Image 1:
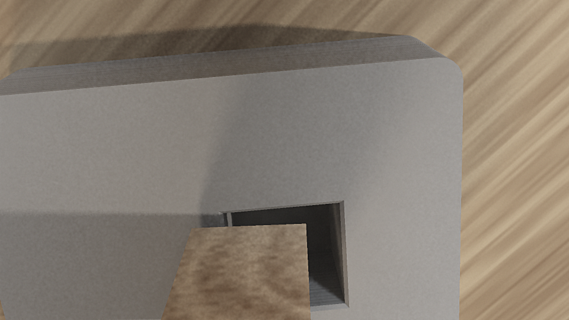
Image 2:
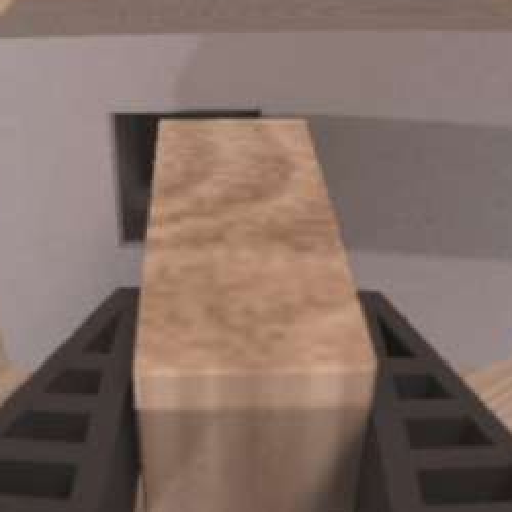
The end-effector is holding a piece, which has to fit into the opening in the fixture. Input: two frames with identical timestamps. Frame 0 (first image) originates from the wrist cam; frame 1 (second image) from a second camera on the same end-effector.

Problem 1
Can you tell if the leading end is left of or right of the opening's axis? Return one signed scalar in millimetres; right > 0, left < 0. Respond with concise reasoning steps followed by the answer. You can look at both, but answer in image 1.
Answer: Leading end at (252, 275), opening at (286, 261)
Gap along the axis ≈ 3.0 mm
Pushed straight in, it lands at (252, 268)
Its miss has a component of 34.0 px left
Scale that way ≈ 4.5 px/mm
Offset = 34.0 / 4.5 = 7.6 mm
Answer: -7.6
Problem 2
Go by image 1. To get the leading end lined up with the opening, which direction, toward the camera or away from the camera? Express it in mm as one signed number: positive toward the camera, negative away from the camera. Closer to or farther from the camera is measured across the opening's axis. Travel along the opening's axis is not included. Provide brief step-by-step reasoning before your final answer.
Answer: Image 1: leading end at (252, 275), opening at (286, 261)
Image 2: leading end at (231, 183), opening at (189, 181)
Let g be the gap along the axis, d the offset away from image 1's camera, and s the offset to the right in image 1
s ≈ -7.6 mm
In image 1 it looks 2.1 mm out along the axis: 0.48 g + 0.87 d + 0.05 s = 2.1
In image 2 it looks -0.7 mm out along the axis: 0.44 g - 0.89 d + 0.13 s = -0.7
Solving: g = 3.0 mm, d = 1.2 mm
Answer: 1.2
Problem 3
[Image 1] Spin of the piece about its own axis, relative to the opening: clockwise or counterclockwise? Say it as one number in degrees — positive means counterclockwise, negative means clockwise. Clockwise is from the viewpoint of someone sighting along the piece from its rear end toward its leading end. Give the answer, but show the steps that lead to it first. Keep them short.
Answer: Across its leading end, its midline runs from (199, 276) to (305, 273)
Matched to the opening, that would run from (199, 278) to (305, 271)
So it's rolled about 2° clockwise
Answer: -2
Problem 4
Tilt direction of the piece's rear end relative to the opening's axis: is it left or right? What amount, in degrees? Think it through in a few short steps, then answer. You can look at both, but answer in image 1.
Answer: Leading end at (252, 275)
10 mm back along its center line: (249, 300)
If it were straight, that would be at (252, 299)
The difference has a component of 2.9 px left
At about 4.93 px/mm, that's 2.9 / 4.93 = 0.6 mm
Its rear end leans asin(0.6 / 10) = 3° that way, so its leading end points right
Answer: left, 3°
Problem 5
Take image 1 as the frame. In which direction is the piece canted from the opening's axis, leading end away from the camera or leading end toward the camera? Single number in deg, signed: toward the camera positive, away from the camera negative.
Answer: 0
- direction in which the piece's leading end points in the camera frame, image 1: [0.01, -0.34, 0.94]
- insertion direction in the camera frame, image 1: [-0.05, -0.33, 0.94]
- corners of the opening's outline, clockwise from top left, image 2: (112, 114), (260, 112), (262, 243), (123, 244)
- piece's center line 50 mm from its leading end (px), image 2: (246, 361)
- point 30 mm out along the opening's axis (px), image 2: (175, 270)
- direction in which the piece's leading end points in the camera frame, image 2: [-0.03, -0.38, 0.92]
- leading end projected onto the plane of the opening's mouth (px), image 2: (232, 176)
